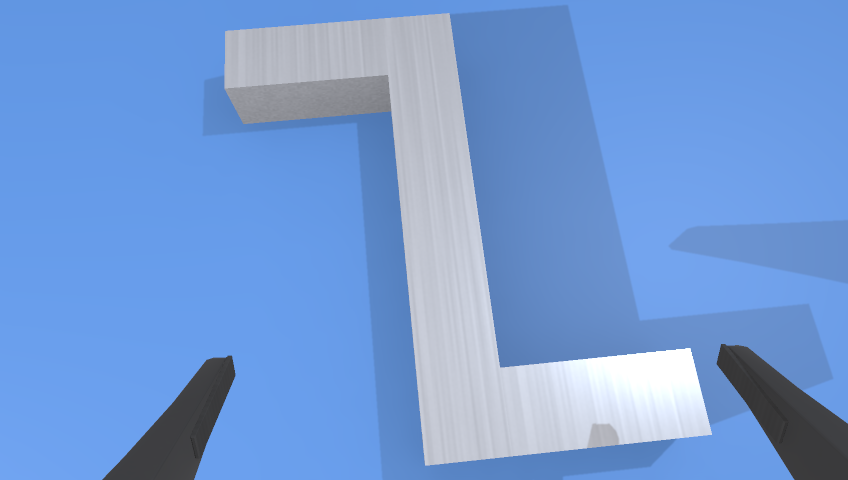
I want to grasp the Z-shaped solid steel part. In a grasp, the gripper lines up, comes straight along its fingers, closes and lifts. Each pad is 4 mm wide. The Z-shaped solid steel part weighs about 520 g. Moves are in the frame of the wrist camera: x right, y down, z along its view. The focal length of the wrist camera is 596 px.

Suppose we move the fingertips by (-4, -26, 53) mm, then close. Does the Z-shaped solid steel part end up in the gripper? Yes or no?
Yes

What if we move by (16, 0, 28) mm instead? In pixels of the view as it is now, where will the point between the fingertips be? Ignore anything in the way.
(540, 334)

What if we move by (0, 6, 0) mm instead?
(477, 393)

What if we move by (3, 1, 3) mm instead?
(491, 360)
